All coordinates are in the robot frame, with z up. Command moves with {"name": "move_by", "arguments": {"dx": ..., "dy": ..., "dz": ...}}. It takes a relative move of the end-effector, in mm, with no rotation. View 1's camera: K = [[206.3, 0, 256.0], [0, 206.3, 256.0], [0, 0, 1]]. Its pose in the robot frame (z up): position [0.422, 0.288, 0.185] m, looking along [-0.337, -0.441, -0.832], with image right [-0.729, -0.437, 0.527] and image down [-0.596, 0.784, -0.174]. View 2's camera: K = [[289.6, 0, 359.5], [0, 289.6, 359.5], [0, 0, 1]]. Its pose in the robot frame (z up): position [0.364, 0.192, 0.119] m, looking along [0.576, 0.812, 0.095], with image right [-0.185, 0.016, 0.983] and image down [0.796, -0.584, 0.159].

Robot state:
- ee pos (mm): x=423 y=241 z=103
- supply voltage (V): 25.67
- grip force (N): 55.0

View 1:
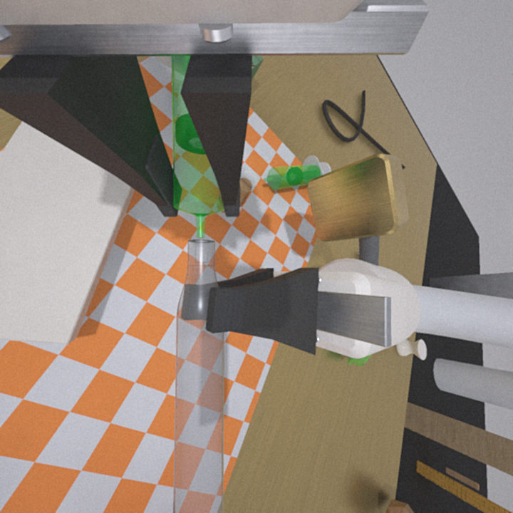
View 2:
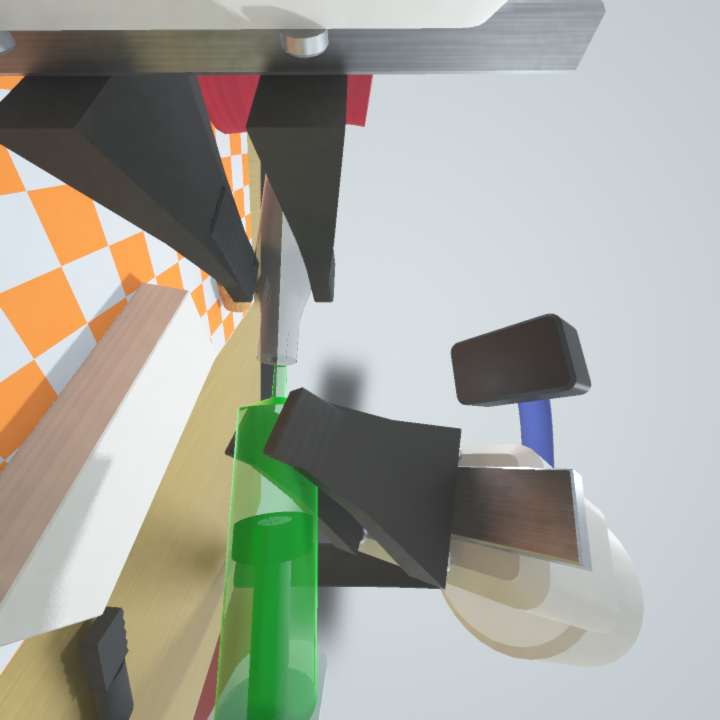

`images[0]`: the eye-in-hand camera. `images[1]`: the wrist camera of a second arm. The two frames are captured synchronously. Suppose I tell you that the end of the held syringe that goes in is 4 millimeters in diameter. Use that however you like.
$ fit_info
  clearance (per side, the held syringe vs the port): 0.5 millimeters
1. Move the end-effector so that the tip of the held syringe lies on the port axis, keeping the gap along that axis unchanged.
{"name": "move_by", "arguments": {"dx": 0, "dy": -1, "dz": -1}}

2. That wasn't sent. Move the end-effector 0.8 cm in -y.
{"name": "move_by", "arguments": {"dx": 0, "dy": -8, "dz": 0}}
